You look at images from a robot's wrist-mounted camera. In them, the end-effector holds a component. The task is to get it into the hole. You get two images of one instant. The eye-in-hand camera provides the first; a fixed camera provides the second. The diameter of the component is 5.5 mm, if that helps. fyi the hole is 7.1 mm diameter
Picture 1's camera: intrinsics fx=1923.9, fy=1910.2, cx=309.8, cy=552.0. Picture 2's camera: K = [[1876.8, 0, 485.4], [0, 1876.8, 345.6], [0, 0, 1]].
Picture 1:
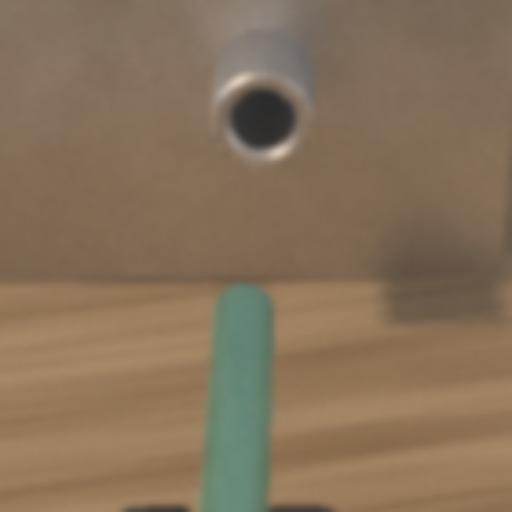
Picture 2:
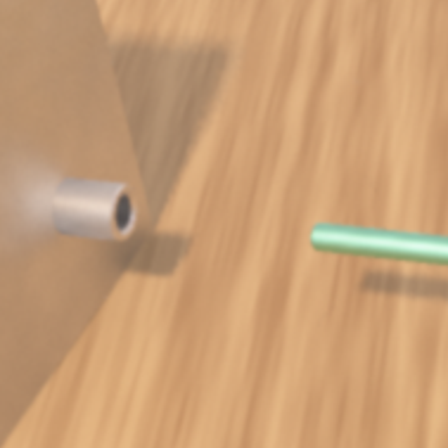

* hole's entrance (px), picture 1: (262, 123)
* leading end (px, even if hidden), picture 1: (244, 307)
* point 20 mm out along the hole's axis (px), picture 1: (259, 208)
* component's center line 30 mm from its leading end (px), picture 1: (234, 498)
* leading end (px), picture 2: (315, 236)
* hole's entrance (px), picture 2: (125, 212)
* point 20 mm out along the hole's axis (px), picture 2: (220, 223)
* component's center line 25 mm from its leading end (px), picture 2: (441, 250)
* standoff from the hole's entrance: 39.7 mm
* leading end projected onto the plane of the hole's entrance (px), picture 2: (123, 215)
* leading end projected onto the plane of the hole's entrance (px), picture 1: (254, 123)
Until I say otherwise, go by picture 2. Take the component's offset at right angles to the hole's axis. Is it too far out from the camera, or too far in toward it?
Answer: Too far in toward the camera, 0.7 mm.
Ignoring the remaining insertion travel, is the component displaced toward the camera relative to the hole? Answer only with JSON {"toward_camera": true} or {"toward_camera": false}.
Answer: {"toward_camera": true}
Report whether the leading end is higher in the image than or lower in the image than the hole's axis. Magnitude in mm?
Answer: lower, 0.5 mm
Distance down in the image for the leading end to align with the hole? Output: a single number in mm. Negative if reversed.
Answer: -0.5
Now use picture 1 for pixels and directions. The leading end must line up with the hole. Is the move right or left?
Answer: right
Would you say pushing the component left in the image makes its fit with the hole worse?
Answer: Yes
